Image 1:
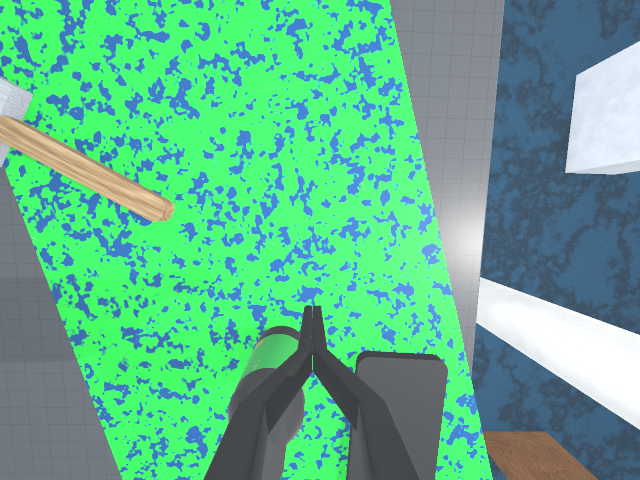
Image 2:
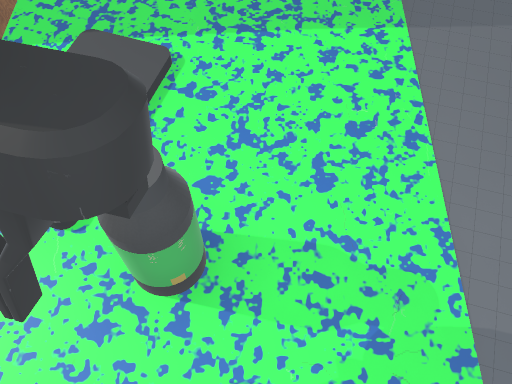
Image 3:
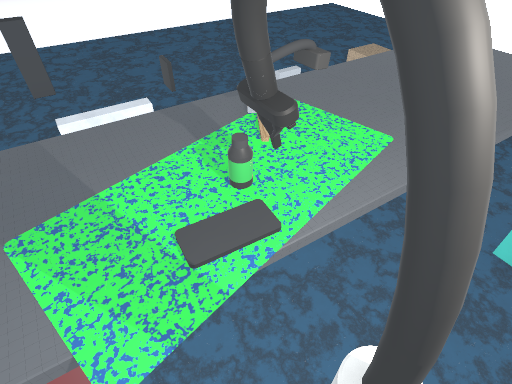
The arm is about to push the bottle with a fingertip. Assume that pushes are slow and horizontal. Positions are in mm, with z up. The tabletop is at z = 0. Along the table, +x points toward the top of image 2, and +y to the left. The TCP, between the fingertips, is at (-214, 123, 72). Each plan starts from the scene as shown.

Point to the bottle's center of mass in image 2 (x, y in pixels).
(154, 226)

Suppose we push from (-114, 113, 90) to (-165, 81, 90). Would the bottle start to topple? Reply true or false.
true

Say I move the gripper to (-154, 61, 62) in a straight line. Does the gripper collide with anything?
Yes

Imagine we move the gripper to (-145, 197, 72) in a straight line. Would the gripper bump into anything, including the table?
No

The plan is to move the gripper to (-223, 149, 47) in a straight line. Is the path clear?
Yes.

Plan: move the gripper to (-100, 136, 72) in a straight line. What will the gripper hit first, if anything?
Nothing

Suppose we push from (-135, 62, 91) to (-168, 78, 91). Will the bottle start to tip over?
Yes
